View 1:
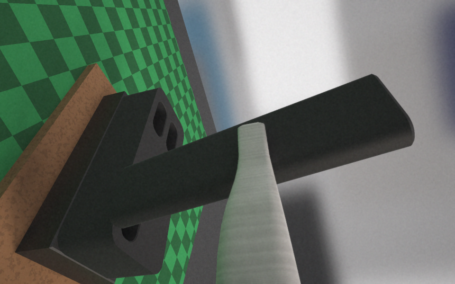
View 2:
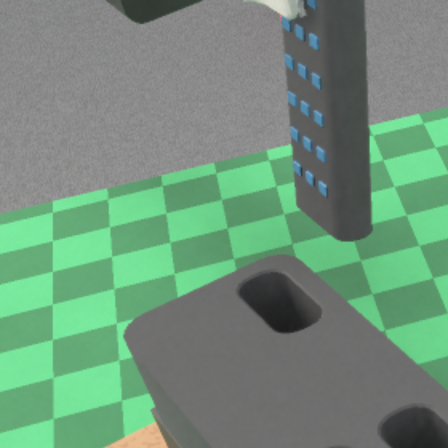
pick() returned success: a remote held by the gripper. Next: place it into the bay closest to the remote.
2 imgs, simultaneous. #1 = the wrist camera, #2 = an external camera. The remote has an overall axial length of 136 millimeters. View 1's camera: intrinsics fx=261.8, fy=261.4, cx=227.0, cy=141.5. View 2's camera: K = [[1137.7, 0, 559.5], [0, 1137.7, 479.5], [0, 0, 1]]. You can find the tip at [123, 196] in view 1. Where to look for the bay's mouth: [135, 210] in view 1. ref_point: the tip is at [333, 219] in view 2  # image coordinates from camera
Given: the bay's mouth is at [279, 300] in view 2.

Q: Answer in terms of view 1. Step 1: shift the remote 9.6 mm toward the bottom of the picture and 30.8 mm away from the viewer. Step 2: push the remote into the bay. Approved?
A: Not yet. Tilt the remote's rear end 7° toward the bottom of the picture and 9° away from the viewer, pivoting on its tip. Then make that move, and guide it straight in.
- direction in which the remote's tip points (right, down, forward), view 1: [-0.89, 0.32, 0.31]
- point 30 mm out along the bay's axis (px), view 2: [254, 225]
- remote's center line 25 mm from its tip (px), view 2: [330, 151]
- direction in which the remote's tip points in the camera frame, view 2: [-0.07, 0.77, 0.63]
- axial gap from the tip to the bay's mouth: 12.9 mm
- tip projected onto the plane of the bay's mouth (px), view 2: [342, 251]
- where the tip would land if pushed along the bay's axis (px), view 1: [103, 199]
